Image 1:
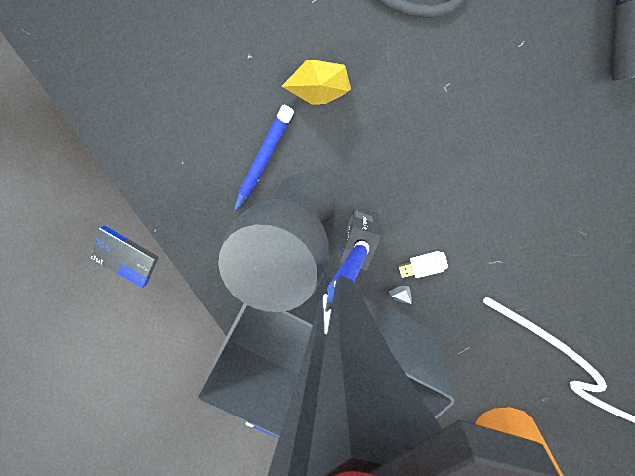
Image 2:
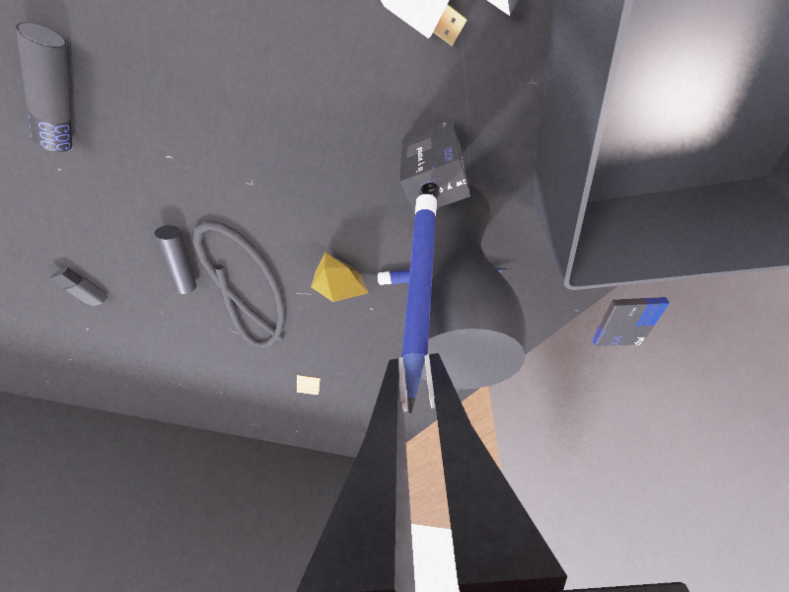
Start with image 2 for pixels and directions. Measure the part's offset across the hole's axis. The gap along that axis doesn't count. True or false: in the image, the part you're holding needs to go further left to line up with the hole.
False

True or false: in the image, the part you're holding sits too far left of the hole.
True

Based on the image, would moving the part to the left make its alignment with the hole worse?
Yes

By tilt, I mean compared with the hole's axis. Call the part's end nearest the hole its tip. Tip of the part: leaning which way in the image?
Right

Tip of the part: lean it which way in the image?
Left

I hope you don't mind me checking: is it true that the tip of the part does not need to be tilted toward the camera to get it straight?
Yes

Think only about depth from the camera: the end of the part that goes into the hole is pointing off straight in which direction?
Toward the camera

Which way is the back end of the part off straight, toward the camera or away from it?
Away from the camera, by 14°.
